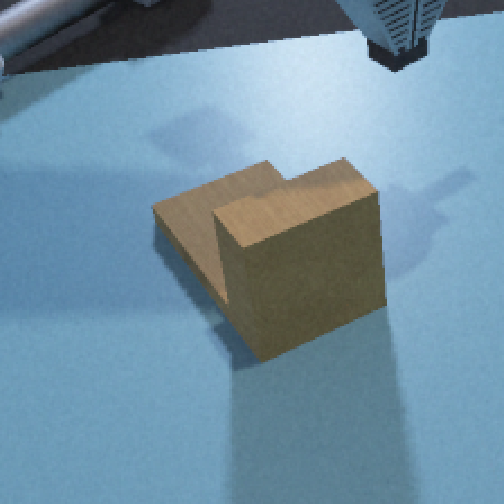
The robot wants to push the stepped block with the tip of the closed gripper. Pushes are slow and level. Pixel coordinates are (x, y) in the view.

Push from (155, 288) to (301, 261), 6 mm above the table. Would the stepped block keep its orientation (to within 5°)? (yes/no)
no
